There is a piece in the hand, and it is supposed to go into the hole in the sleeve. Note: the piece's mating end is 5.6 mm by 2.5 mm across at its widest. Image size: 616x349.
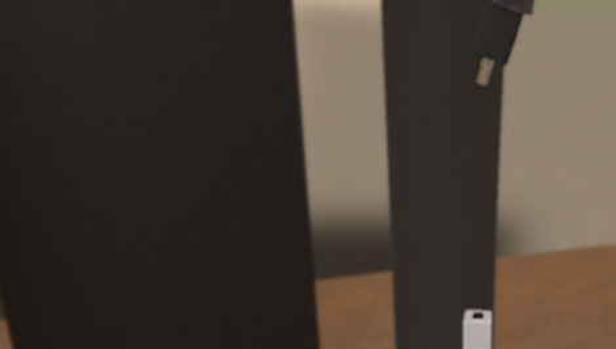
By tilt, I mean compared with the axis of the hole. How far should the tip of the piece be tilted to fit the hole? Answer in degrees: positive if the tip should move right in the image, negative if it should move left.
+17°
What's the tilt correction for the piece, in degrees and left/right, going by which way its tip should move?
17° right
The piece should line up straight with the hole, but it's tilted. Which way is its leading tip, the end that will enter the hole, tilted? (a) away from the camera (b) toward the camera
a
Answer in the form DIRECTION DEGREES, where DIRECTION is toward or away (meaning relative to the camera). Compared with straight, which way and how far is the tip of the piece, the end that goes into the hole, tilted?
away 18
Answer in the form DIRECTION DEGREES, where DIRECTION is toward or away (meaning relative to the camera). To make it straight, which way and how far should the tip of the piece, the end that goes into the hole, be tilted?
toward 18
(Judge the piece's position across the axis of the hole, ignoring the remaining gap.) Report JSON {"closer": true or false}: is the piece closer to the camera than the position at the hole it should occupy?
{"closer": true}
